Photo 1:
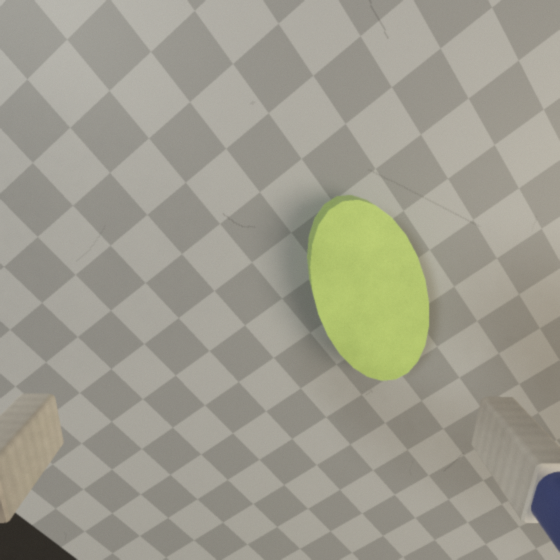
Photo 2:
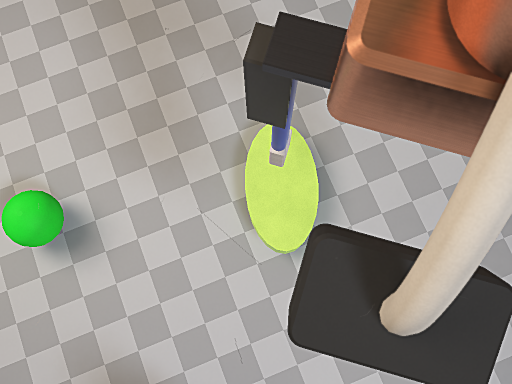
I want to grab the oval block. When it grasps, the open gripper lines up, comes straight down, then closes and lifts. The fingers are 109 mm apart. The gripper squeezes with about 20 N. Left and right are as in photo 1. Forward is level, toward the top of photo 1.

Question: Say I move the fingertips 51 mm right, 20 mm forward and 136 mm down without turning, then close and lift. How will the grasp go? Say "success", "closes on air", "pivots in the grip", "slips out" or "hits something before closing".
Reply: success
